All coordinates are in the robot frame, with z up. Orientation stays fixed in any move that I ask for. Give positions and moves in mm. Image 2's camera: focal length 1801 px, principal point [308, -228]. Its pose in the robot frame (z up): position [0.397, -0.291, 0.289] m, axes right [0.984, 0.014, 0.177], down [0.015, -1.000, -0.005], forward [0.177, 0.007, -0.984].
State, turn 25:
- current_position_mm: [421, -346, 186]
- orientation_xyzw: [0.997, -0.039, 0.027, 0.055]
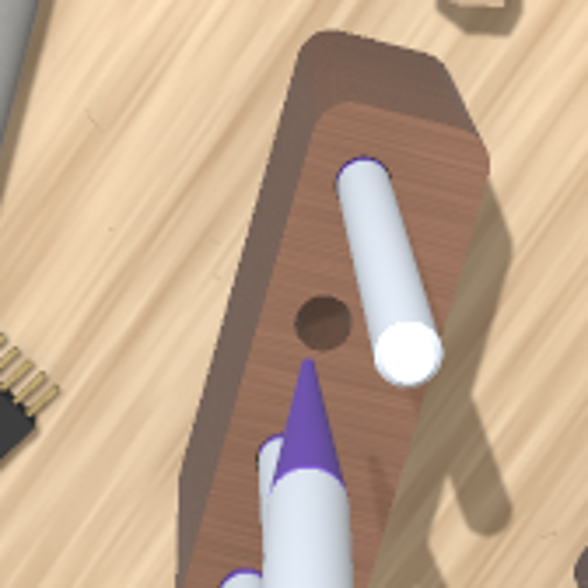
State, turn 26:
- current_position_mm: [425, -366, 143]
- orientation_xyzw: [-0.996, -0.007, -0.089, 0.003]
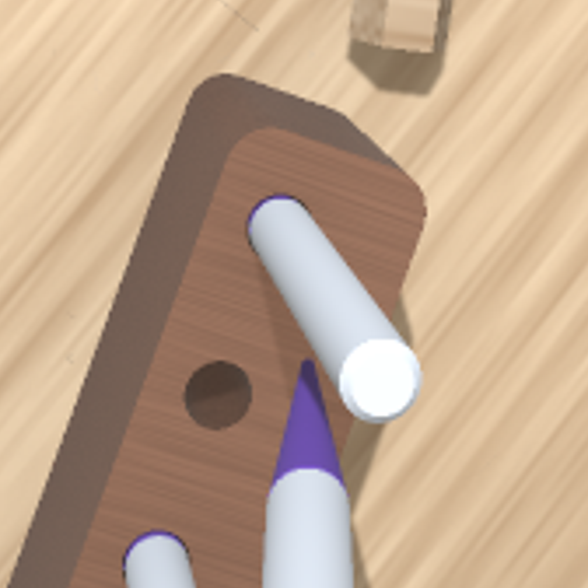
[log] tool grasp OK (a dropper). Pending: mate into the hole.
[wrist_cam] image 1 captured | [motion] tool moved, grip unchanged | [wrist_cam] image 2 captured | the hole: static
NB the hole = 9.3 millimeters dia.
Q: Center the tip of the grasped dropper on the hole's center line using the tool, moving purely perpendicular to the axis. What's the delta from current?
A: [-9, -9, 0]
